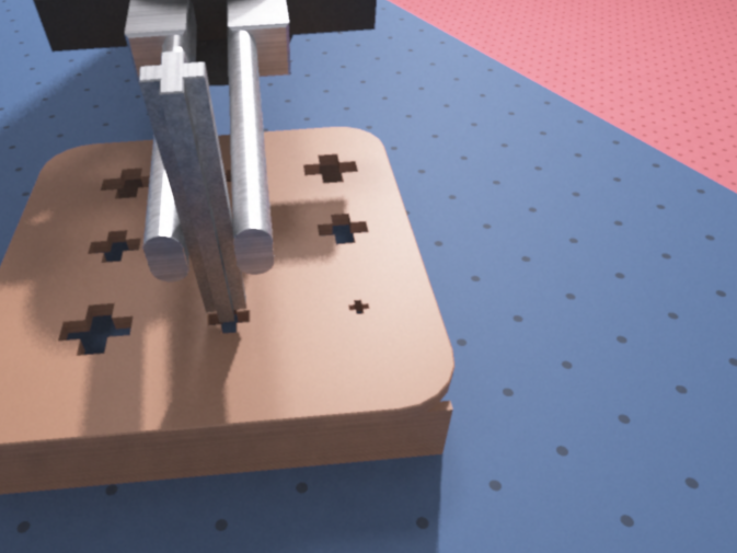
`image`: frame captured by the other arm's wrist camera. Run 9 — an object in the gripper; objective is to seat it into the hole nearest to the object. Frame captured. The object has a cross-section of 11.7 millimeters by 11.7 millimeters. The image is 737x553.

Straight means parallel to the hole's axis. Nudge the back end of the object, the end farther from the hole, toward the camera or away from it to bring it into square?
Away from it
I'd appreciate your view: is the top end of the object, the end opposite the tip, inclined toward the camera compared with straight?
Yes
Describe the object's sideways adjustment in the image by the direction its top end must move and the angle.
Right, 2°
